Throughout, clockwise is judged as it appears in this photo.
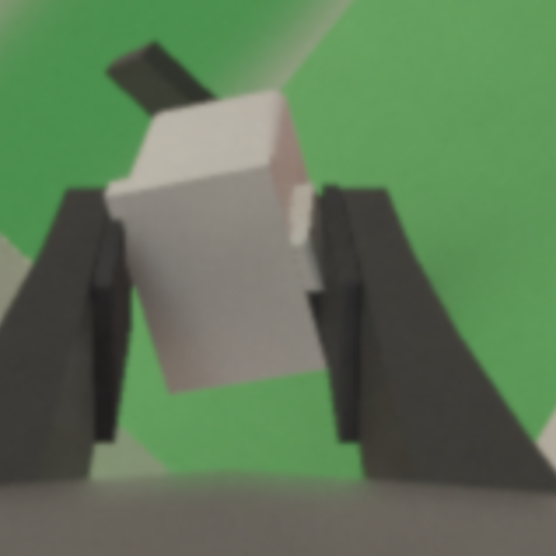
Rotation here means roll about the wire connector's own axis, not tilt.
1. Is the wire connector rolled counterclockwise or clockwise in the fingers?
counterclockwise
